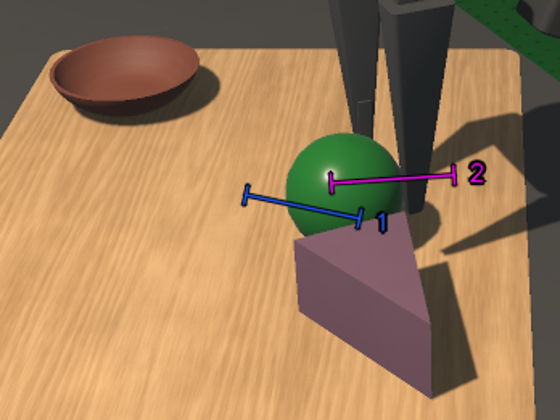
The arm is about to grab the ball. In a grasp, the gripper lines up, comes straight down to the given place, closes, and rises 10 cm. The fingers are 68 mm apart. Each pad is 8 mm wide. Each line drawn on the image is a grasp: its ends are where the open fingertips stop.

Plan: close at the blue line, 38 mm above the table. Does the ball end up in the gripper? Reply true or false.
false
